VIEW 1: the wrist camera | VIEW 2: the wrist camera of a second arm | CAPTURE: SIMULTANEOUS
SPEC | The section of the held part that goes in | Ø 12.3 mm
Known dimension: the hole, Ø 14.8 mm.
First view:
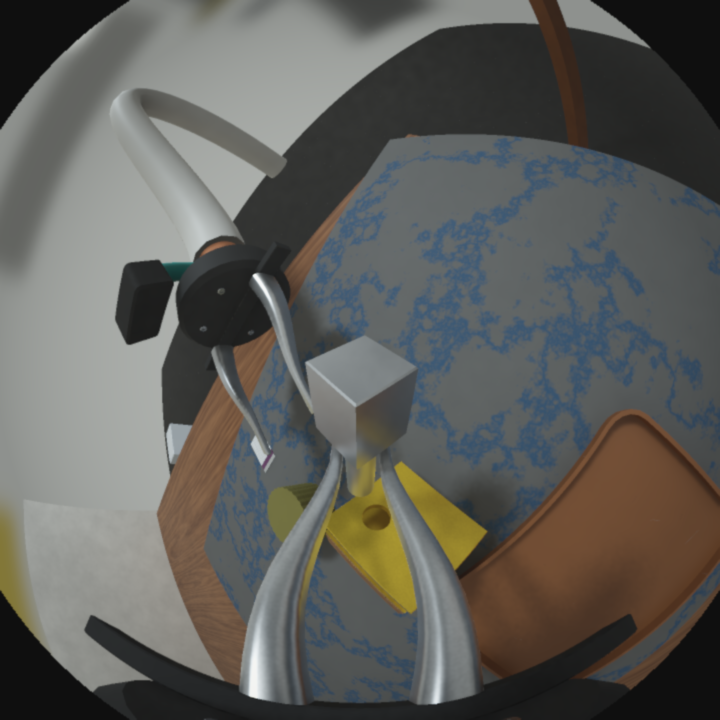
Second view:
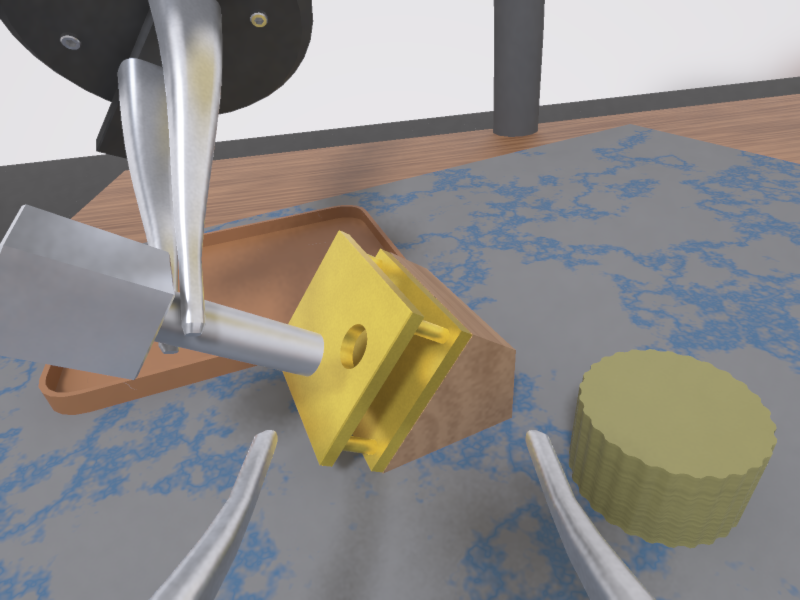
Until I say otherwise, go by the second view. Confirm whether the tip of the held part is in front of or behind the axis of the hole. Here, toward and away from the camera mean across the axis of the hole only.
in front
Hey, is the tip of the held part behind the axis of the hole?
no
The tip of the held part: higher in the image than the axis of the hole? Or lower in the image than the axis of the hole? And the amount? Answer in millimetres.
6 mm lower
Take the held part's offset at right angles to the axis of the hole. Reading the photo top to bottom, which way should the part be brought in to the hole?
Toward the top
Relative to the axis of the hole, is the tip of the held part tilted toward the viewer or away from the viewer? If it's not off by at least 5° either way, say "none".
none
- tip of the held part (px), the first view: (360, 485)
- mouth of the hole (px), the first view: (376, 517)
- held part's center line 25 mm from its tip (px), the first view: (360, 457)
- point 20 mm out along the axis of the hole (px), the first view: (378, 502)
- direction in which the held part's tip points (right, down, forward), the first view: [0.00, 0.80, 0.60]
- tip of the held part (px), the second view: (311, 354)
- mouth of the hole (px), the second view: (353, 346)
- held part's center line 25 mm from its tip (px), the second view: (224, 331)
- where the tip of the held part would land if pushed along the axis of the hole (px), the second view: (367, 369)
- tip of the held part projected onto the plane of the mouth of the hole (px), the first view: (360, 500)
